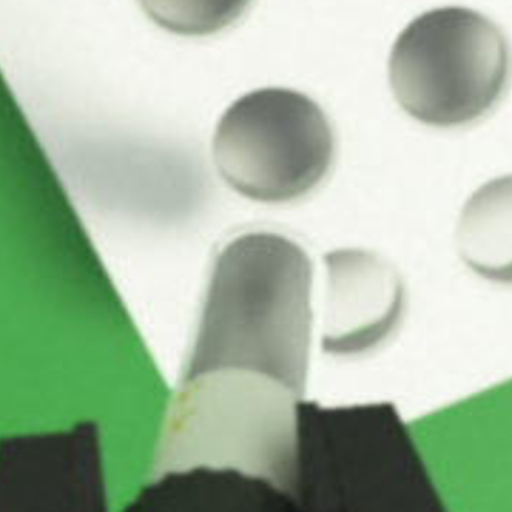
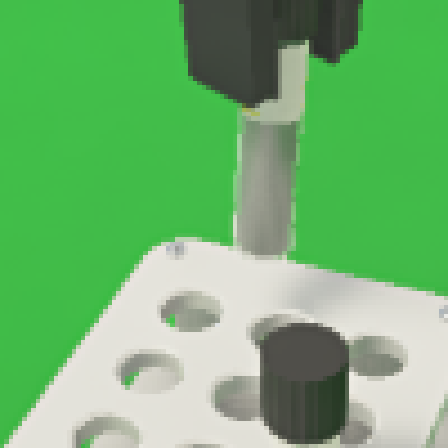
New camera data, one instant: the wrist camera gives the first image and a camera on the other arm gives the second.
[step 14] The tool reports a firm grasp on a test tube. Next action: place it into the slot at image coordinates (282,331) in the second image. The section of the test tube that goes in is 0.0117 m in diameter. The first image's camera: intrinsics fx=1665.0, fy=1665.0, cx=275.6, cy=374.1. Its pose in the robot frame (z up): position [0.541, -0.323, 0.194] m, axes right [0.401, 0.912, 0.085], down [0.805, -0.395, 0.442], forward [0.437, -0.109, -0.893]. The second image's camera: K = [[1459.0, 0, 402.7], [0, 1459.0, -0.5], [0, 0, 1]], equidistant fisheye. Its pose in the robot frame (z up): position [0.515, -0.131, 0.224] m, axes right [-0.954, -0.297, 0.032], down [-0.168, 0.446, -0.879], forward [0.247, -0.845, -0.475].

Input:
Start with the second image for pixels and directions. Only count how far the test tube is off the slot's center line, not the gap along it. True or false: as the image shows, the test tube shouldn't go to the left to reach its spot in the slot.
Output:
True
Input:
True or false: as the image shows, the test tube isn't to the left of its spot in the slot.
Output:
False
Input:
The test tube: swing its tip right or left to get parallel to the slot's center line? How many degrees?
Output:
Right, 5°
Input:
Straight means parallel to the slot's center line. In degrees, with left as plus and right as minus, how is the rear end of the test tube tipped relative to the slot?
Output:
-5°
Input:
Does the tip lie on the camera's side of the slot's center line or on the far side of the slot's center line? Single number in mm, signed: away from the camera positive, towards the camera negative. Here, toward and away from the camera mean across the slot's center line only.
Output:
6.5
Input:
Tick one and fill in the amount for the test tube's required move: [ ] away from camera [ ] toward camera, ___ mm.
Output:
Toward camera, 6.5 mm
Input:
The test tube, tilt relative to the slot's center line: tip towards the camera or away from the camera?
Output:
Towards
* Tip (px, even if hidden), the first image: (265, 272)
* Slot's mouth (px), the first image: (273, 148)
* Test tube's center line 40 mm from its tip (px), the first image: (224, 504)
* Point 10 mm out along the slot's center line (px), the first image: (281, 181)
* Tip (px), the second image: (262, 249)
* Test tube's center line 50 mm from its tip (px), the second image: (278, 8)
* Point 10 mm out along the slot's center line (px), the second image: (281, 292)
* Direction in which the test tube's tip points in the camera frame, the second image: [-0.10, 0.94, 0.34]
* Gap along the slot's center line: 15.6 mm
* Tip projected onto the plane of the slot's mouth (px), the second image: (264, 310)
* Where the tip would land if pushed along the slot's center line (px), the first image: (253, 214)
